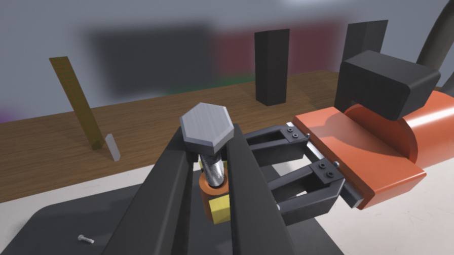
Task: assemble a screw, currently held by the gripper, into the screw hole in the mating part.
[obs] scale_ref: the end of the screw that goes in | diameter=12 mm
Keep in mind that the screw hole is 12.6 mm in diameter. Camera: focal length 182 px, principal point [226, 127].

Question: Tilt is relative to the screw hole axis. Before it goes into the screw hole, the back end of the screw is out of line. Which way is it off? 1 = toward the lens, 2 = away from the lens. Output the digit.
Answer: 1
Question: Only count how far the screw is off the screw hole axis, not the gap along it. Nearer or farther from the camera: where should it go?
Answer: farther
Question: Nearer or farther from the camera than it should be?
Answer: nearer
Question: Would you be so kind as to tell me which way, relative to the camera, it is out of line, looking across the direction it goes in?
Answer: Toward the camera
